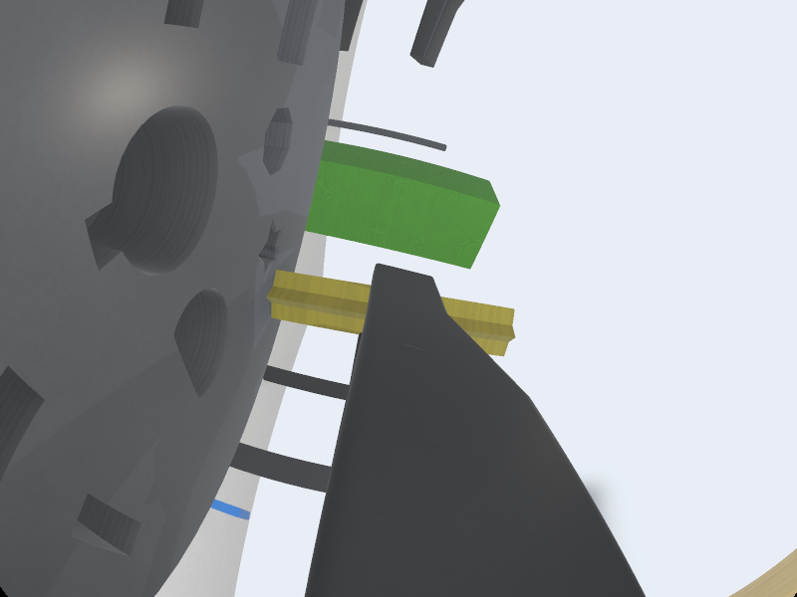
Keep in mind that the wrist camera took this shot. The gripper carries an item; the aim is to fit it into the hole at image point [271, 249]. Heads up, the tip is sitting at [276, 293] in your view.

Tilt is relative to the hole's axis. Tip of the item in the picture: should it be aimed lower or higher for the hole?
higher

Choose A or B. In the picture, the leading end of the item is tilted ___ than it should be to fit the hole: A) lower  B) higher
A

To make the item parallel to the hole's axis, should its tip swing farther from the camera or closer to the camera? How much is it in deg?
6° closer

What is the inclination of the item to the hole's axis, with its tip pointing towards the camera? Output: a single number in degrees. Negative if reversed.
-6

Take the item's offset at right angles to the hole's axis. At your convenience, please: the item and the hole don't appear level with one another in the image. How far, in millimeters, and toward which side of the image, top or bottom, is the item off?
Toward the bottom, 13.9 mm

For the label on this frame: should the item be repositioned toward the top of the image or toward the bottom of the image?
Top
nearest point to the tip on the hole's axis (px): [274, 250]

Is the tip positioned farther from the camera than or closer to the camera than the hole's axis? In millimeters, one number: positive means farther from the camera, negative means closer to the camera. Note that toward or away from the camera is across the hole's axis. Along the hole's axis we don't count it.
13.2
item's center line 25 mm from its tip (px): [343, 304]
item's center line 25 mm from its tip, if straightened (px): [343, 308]

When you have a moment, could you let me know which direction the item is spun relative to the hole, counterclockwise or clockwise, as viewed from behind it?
Clockwise

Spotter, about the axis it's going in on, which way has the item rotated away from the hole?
Clockwise
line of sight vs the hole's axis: 71°
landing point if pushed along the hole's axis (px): [274, 292]
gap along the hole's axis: 1.0 mm
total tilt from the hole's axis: 7°
